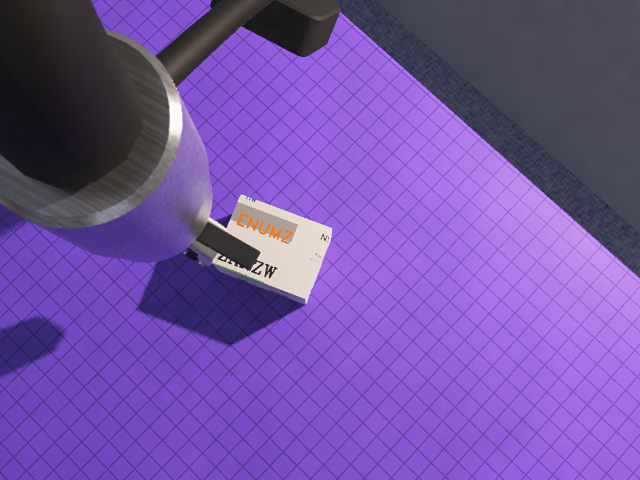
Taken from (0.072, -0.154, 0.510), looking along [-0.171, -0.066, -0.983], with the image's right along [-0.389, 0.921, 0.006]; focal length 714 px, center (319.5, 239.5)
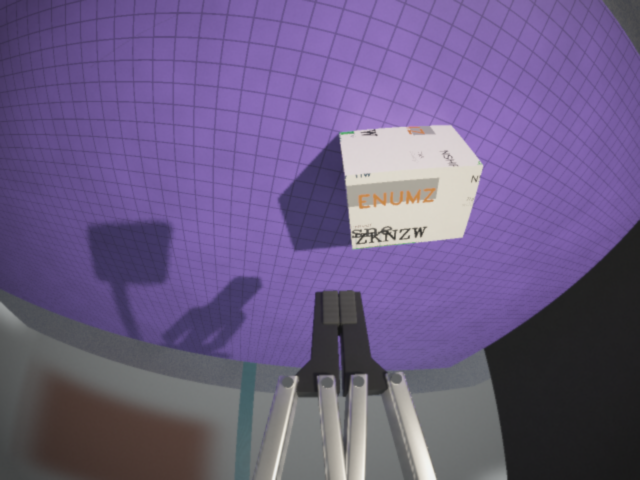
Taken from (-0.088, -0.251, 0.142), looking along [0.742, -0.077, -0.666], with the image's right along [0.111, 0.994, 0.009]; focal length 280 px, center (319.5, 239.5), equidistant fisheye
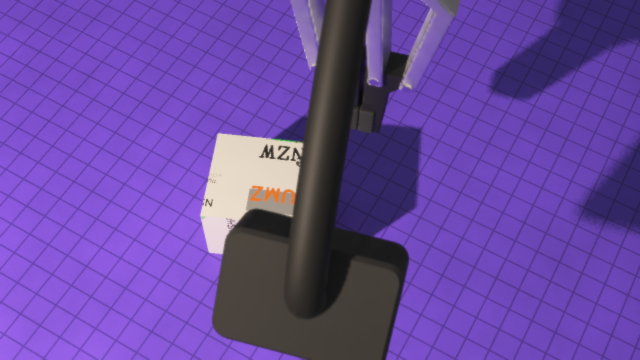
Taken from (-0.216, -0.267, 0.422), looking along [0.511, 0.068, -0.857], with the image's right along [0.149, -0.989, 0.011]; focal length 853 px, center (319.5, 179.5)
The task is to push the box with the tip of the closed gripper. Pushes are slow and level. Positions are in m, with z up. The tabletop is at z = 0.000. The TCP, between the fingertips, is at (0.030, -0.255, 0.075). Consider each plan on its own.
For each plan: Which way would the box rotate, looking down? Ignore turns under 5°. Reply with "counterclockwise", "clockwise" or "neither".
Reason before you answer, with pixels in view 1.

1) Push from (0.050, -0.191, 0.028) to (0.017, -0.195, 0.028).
Center of mass: (274, 251)
Path: (278, 320) to (291, 274)
Looking along the push, its line passes 0.016 m right of the center of mass.
Pushing on the right turns it counterclockwise.
Answer: counterclockwise

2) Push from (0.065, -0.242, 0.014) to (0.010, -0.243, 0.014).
Center of mass: (274, 251)
Path: (203, 313) to (233, 240)
Looking along the push, its line passes 0.031 m left of the center of mass.
Pushing on the left turns it clockwise.
Answer: clockwise

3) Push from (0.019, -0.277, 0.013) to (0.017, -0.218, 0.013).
Center of mass: (274, 251)
Path: (184, 234) to (261, 263)
Looking along the push, its line passes 0.010 m right of the center of mass.
Pushing on the right turns it counterclockwise.
Answer: counterclockwise

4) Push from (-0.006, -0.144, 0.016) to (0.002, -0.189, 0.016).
Center of mass: (274, 251)
Path: (372, 274) to (308, 260)
The line of the push goes through the center of mass.
That leaves almost no lever to turn it.
Answer: neither

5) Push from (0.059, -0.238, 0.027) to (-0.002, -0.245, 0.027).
Center of mass: (274, 251)
Path: (208, 305) to (236, 220)
Looking along the push, its line passes 0.031 m left of the center of mass.
Pushing on the left turns it clockwise.
Answer: clockwise

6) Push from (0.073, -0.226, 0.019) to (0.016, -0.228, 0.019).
Center of mass: (274, 251)
Path: (218, 332) to (248, 256)
Looking along the push, its line passes 0.016 m left of the center of mass.
Pushing on the left turns it clockwise.
Answer: clockwise

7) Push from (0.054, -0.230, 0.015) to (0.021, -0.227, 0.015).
Center of mass: (274, 251)
Path: (224, 306) to (247, 264)
Looking along the push, its line passes 0.013 m left of the center of mass.
Pushing on the left turns it clockwise.
Answer: clockwise

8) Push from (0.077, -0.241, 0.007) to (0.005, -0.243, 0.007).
Center of mass: (274, 251)
Path: (198, 330) to (237, 235)
Looking along the push, its line passes 0.031 m left of the center of mass.
Pushing on the left turns it clockwise.
Answer: clockwise
